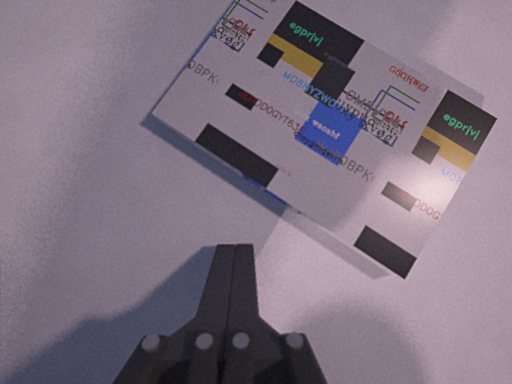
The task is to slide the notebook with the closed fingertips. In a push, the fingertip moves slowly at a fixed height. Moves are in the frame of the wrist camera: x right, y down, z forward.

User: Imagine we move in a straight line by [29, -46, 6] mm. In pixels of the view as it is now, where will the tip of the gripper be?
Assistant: [295, 159]

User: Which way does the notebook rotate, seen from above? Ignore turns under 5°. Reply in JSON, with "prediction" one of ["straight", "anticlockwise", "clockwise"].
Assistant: {"prediction": "straight"}
